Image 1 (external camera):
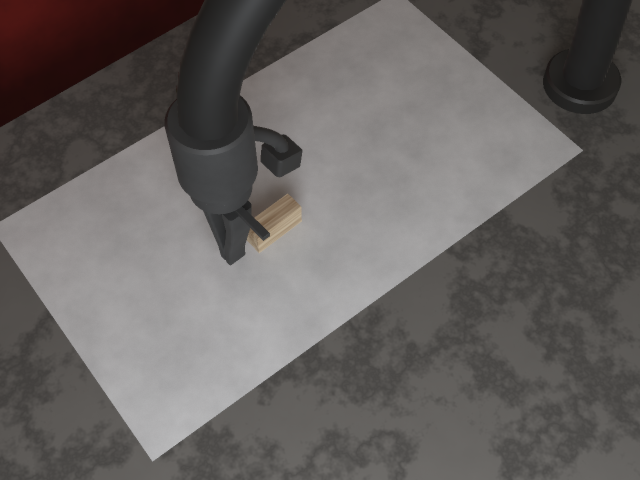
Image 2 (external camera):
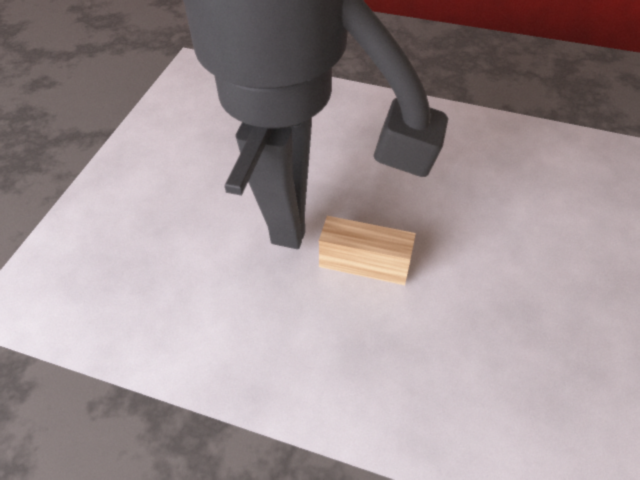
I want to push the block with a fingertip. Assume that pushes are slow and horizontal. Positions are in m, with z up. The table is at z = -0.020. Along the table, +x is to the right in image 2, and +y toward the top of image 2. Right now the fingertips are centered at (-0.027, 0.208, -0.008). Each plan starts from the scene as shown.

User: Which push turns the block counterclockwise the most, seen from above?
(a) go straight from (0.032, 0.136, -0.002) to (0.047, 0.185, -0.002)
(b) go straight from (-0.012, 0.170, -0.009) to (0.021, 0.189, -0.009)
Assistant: (a)

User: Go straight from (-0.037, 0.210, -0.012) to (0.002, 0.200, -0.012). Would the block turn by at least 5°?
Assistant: No

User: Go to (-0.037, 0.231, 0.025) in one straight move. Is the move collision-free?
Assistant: Yes

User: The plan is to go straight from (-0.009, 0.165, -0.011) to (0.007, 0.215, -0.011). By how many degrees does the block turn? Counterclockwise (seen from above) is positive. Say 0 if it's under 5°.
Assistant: -54

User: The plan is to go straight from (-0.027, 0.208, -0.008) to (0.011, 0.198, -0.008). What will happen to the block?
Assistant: It slides along with almost no turn.

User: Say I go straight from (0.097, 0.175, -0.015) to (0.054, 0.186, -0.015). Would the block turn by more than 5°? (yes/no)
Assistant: no

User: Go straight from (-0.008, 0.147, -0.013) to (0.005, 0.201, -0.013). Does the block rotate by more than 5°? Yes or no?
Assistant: Yes

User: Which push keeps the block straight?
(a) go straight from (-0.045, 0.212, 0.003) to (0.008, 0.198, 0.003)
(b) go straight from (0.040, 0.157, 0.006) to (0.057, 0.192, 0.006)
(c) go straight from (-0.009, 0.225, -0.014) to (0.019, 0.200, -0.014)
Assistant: (a)

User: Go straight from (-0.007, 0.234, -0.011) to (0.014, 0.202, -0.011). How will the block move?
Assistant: It slides, and turns counterclockwise by about 30° (seen from above).

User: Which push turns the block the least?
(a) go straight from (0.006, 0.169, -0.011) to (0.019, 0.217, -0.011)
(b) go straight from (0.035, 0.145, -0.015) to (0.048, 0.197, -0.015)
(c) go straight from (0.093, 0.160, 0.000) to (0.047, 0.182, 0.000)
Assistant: (c)

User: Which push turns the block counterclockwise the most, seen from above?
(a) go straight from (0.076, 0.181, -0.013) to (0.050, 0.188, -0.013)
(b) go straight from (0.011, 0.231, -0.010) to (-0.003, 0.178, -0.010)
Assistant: (b)
